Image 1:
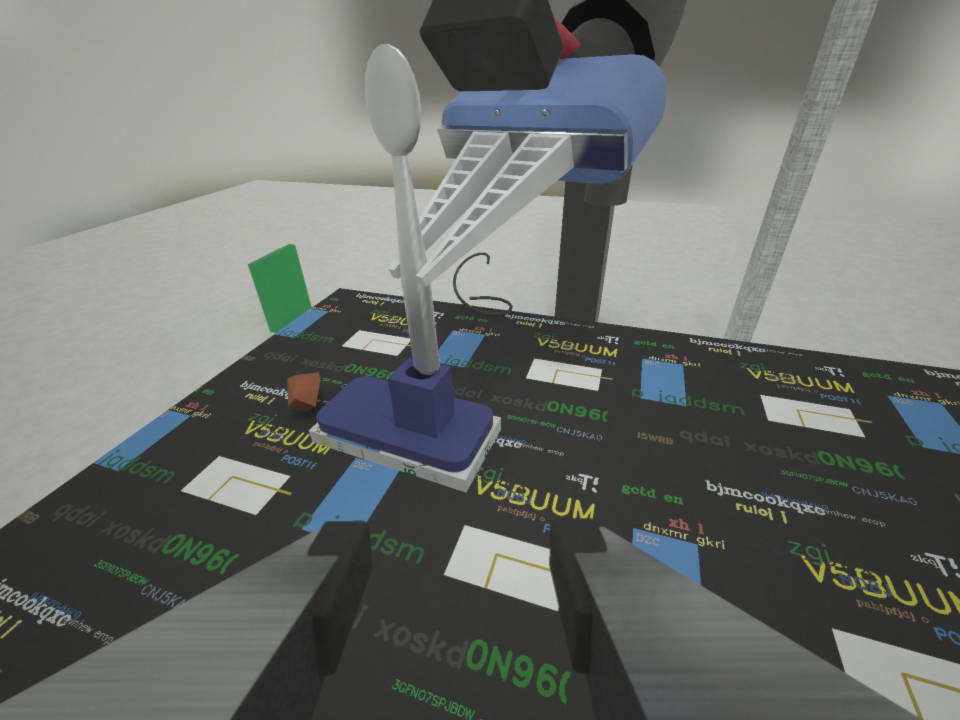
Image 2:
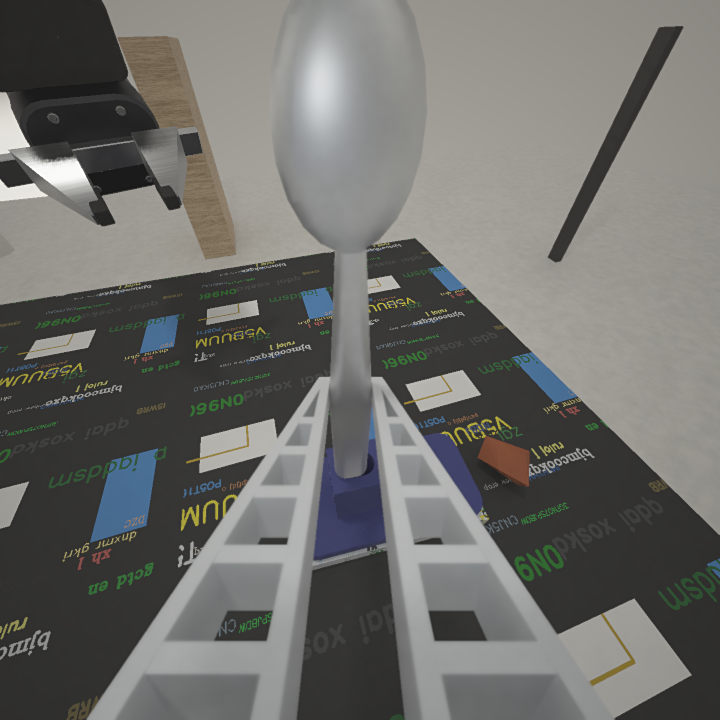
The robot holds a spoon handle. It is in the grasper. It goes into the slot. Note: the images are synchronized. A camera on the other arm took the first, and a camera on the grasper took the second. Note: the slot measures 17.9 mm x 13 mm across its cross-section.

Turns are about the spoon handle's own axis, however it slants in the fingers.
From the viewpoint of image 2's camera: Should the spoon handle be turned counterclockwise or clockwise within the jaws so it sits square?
Clockwise

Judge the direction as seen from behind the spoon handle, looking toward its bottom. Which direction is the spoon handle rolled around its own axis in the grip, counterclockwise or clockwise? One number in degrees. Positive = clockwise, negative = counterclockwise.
-10

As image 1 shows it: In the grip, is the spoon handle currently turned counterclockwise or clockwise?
Counterclockwise

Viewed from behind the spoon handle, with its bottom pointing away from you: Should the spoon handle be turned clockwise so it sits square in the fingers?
Yes
